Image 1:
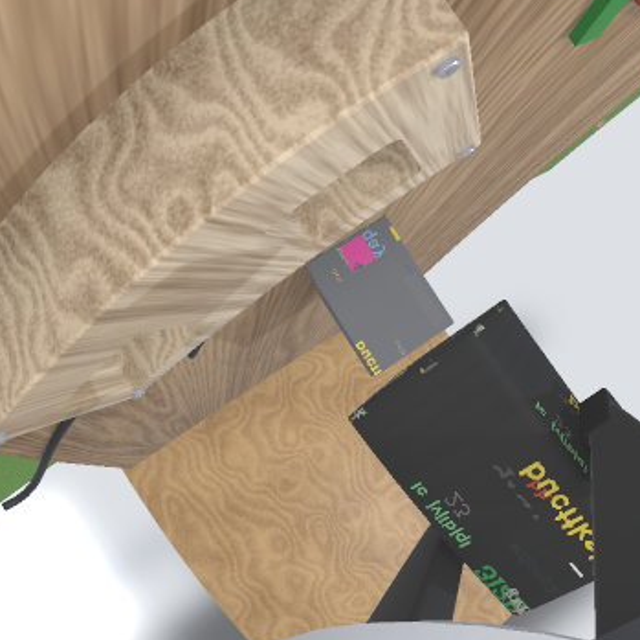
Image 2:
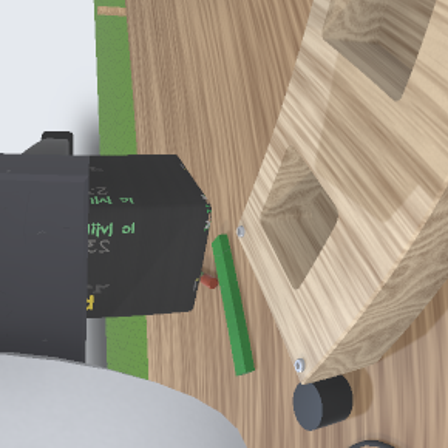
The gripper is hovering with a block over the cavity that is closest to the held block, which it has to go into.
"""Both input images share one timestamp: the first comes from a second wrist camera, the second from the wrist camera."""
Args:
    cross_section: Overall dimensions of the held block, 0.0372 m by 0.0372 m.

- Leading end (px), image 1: (430, 354)
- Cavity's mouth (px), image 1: (349, 198)
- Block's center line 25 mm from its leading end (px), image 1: (492, 438)
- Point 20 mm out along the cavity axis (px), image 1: (390, 266)
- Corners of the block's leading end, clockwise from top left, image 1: (344, 419), (401, 370), (505, 297), (471, 331)
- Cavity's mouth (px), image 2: (294, 217)
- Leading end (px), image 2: (184, 230)
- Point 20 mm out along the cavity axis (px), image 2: (243, 221)
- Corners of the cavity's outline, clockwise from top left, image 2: (289, 140), (341, 214), (295, 294), (258, 219)
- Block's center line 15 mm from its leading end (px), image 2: (136, 232)
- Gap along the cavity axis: 42.9 mm
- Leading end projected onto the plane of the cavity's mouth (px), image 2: (303, 221)
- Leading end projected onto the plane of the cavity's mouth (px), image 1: (334, 202)

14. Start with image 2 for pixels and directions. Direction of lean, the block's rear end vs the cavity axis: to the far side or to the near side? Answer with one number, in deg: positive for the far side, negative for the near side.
2

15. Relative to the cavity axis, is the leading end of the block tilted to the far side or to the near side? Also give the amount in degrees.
2° to the near side

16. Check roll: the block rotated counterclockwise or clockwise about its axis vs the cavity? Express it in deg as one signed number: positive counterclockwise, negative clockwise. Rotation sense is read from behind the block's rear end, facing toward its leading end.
14

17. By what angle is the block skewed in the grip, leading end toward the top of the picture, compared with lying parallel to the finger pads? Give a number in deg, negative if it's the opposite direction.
-2

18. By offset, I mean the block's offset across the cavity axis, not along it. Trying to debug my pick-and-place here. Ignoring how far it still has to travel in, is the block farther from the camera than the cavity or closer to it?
Closer

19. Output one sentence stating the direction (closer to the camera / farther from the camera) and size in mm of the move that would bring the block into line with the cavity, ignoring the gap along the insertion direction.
Move it 5.5 mm farther from the camera.

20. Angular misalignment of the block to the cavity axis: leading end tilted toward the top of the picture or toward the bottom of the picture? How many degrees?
1° up
